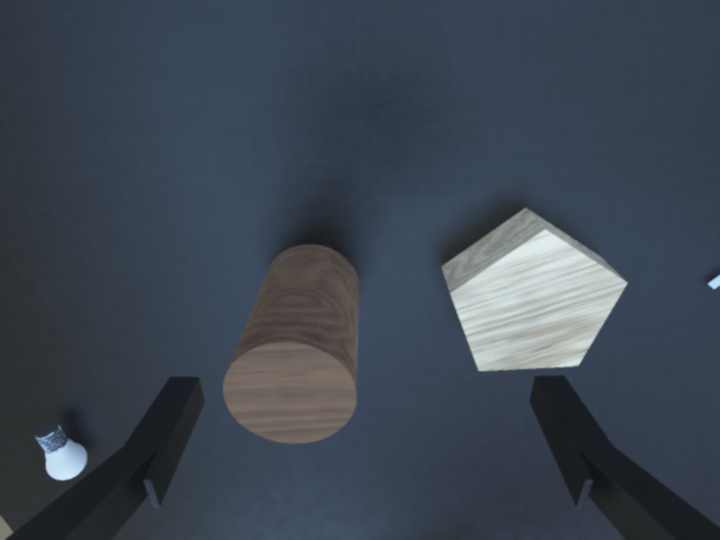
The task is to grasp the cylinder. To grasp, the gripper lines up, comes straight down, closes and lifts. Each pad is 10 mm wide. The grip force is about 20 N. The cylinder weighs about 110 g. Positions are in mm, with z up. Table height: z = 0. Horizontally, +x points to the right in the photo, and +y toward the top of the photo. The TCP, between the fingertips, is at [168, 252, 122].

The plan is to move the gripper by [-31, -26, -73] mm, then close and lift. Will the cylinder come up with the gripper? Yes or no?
Yes

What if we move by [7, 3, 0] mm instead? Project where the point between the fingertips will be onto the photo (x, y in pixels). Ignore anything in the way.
[392, 379]

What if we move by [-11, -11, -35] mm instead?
[334, 345]
